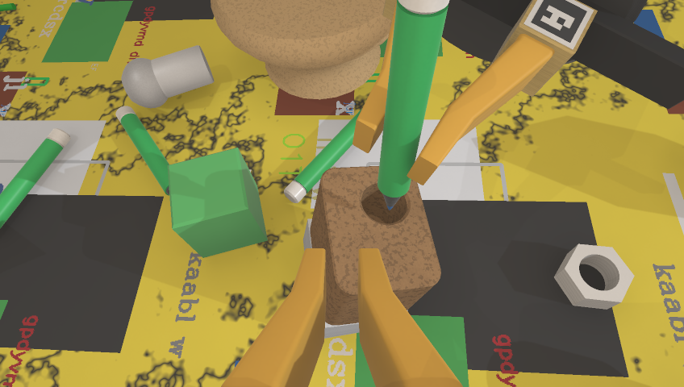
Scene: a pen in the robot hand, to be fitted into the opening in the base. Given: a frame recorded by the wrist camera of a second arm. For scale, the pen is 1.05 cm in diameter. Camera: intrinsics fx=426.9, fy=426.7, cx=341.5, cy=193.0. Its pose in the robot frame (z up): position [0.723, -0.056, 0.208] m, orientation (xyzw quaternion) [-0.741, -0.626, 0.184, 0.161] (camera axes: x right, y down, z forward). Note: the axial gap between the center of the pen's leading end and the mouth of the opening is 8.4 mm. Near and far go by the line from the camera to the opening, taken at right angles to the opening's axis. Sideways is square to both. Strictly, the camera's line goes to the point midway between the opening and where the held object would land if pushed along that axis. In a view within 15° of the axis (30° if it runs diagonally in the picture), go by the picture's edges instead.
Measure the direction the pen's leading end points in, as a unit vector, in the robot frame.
[0.11, -0.08, -0.99]

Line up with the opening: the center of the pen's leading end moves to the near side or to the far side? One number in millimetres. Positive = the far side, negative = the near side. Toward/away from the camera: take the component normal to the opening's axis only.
7.2

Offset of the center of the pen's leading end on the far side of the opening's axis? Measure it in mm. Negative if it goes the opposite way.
-7.2

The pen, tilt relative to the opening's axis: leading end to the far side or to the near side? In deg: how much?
0°

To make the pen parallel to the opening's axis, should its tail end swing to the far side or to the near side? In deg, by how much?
0°

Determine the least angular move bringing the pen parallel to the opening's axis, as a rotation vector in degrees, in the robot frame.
[-8, 6, -1]

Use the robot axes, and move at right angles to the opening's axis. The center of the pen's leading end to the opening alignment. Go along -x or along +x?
-x

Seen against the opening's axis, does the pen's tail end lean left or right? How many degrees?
left, 10°

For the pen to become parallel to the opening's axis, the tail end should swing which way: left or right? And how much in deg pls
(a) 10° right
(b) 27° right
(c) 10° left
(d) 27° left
a

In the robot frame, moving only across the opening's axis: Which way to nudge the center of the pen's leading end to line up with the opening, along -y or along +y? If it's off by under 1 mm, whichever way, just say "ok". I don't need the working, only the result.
+y
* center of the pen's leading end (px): (389, 208)
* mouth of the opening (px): (384, 201)
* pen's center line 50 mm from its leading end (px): (406, 102)
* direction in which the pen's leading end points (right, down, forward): [0.00, 0.57, 0.82]
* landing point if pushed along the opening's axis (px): (383, 219)
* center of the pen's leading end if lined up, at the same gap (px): (390, 190)
